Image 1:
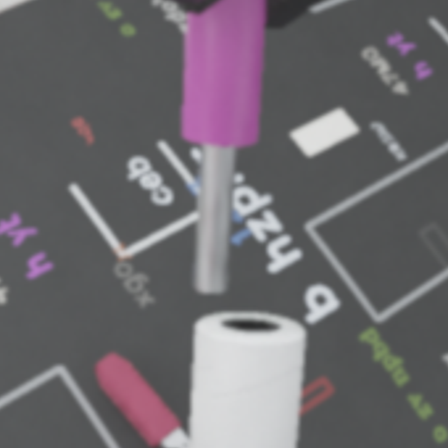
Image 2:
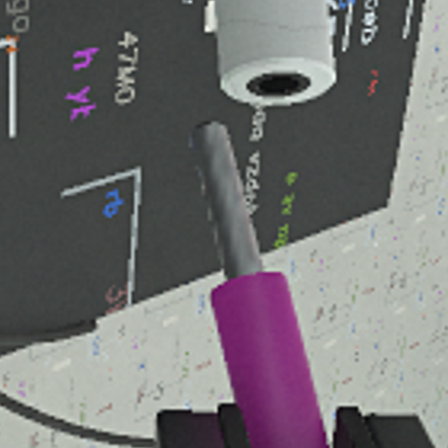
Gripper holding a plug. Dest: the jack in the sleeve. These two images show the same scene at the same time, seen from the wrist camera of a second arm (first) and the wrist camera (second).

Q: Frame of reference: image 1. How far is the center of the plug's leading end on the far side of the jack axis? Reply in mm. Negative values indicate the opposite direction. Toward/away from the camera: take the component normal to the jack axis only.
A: 9.3

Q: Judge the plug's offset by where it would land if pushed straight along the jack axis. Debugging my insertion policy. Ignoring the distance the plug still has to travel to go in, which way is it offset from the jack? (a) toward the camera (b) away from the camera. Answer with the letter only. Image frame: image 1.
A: b

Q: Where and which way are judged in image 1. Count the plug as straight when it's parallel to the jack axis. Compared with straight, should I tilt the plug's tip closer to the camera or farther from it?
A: Closer to the camera.

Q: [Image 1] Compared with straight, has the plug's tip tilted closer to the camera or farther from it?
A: Farther from the camera.
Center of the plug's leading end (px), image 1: (210, 290)
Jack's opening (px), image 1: (250, 325)
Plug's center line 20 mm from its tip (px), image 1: (220, 118)
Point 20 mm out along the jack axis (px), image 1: (259, 132)
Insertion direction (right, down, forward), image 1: [0.00, 0.95, 0.32]
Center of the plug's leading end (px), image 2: (206, 128)
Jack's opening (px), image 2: (278, 84)
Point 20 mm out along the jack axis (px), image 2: (295, 280)
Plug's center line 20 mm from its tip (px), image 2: (252, 305)
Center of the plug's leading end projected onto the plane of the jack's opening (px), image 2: (205, 115)
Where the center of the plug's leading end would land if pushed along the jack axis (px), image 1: (209, 303)
